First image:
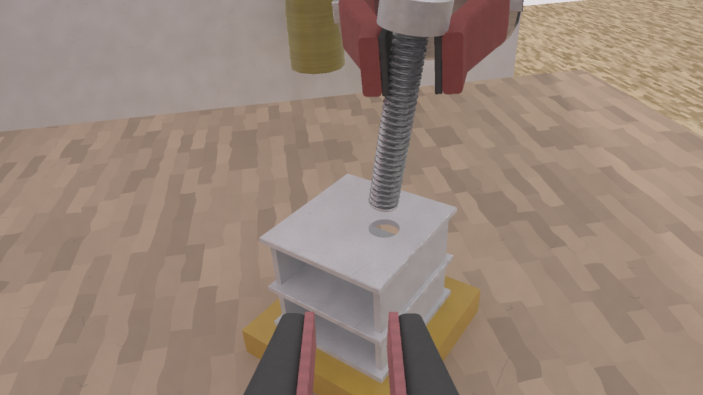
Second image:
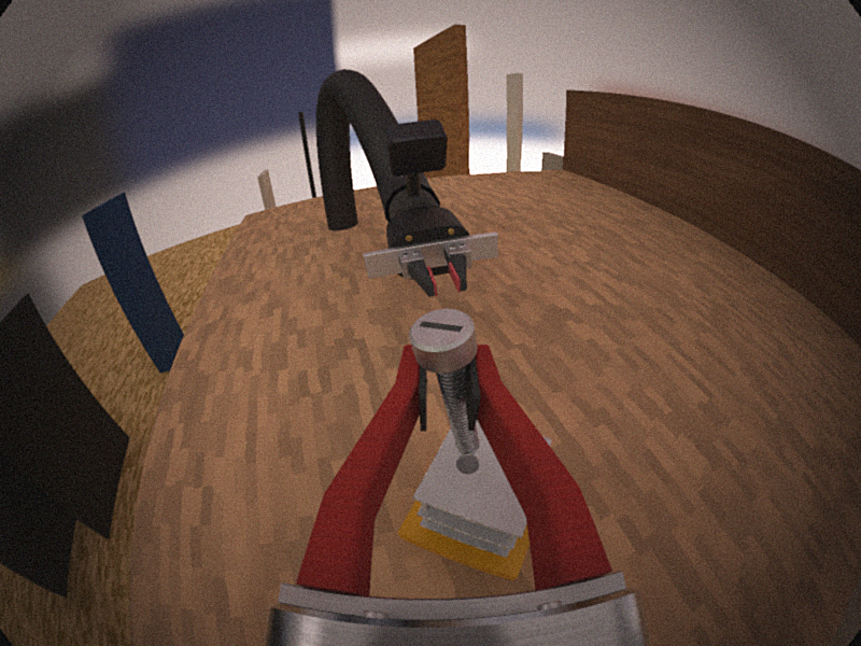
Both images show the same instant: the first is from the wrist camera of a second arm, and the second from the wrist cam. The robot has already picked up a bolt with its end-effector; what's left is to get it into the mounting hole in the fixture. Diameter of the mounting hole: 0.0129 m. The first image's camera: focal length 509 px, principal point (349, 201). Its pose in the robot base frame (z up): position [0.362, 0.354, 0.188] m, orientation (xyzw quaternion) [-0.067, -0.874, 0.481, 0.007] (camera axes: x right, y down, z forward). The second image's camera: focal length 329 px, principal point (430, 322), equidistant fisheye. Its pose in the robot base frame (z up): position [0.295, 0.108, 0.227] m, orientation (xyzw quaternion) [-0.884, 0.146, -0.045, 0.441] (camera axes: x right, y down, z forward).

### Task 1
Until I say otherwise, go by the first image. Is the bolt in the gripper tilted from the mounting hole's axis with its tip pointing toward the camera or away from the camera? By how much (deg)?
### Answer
Away, 1 degree
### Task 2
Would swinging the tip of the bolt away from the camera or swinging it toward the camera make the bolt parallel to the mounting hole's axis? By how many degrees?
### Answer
Toward, 1 degree
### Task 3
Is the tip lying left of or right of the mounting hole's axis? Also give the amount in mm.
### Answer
Left, 0.2 mm
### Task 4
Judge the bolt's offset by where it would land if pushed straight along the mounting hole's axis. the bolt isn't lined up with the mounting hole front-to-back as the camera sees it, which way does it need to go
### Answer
back, away from the camera
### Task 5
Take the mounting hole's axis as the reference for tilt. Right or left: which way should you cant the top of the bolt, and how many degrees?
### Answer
Left, 9 degrees
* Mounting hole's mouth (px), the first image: (384, 228)
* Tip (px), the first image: (383, 204)
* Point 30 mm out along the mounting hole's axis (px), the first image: (382, 164)
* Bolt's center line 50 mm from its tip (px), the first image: (403, 82)
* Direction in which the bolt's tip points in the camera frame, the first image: [-0.10, 0.82, 0.56]
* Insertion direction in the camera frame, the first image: [0.05, 0.84, 0.54]
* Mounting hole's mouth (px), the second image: (467, 463)
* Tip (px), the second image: (468, 446)
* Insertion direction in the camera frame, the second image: [0.05, 0.79, 0.61]
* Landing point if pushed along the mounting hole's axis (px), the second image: (467, 459)
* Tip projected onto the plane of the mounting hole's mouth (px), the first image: (383, 232)
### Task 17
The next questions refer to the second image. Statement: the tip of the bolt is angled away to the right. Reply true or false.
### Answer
true
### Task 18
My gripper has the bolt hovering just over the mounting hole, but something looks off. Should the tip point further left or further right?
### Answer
Further left.
